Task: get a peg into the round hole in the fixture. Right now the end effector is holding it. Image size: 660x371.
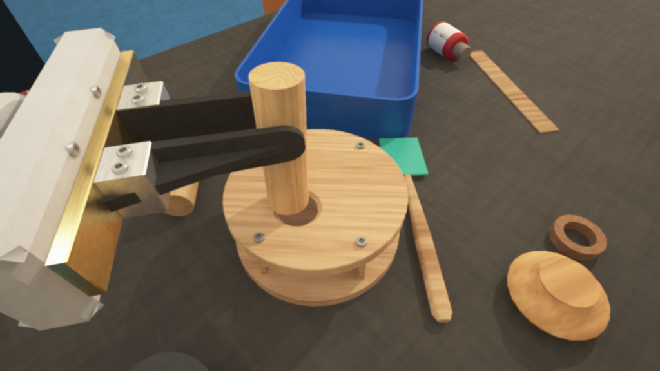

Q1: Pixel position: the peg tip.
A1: (288, 199)
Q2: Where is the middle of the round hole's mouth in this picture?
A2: (297, 207)
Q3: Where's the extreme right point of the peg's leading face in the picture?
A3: (308, 197)
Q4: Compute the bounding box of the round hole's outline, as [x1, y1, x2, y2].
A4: [276, 191, 318, 224]
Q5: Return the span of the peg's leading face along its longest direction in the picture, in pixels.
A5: 40 px
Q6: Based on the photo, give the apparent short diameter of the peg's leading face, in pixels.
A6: 29 px
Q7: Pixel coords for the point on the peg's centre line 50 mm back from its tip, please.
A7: (281, 120)
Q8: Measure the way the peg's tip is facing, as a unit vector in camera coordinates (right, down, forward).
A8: [-0.02, 0.70, 0.71]
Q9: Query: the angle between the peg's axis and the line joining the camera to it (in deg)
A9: 42.5°
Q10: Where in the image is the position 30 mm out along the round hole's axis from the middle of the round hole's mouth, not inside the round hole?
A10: (292, 166)
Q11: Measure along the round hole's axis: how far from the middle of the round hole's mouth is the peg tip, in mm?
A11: 1.4 mm
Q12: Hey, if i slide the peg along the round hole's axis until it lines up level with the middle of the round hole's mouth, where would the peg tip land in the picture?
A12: (288, 201)
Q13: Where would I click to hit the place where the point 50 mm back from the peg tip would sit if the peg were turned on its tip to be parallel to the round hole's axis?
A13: (277, 123)
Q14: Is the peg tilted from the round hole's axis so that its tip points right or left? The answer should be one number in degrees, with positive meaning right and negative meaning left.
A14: -1.9
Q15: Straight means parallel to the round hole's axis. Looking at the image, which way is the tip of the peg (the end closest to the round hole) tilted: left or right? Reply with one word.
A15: left
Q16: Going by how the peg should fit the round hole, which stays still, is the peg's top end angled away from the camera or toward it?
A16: The top end is angled 2.4 degrees away from the camera.
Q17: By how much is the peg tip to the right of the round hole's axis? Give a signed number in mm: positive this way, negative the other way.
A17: -4.1
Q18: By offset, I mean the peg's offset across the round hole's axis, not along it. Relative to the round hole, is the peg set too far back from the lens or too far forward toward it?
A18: Too far back from the lens, 4.9 mm.
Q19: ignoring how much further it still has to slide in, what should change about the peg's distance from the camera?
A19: make it closer
